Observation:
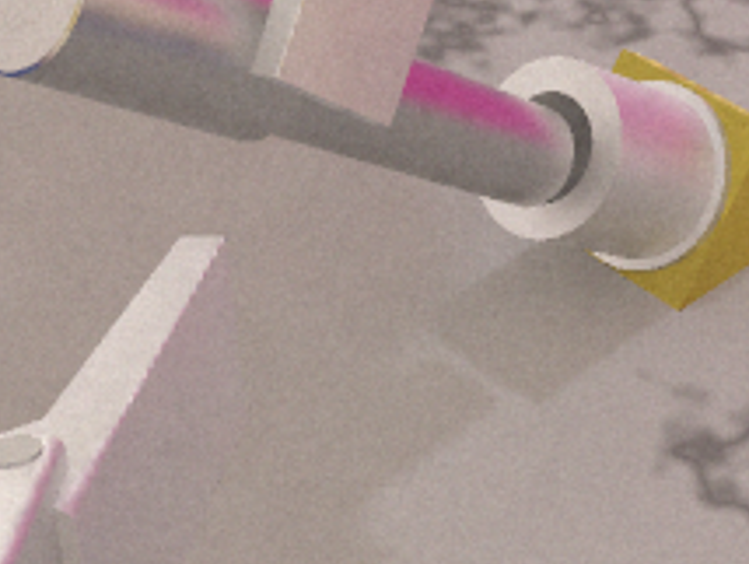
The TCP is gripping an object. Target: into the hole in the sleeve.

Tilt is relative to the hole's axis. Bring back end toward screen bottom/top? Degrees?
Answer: Toward screen bottom, 2°
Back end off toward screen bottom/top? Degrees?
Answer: Toward screen top, 2°
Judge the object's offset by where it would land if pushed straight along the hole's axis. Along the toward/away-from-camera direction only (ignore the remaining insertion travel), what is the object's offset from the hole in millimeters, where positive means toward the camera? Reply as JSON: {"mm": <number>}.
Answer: {"mm": 1.5}
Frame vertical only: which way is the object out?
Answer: Toward the bottom
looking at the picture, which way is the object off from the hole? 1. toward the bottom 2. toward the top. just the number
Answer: 1
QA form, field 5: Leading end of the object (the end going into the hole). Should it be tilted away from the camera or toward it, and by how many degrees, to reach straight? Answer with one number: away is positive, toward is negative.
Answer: -2°
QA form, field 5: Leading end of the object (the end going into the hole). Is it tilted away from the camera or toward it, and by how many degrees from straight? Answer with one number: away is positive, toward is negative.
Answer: 2°
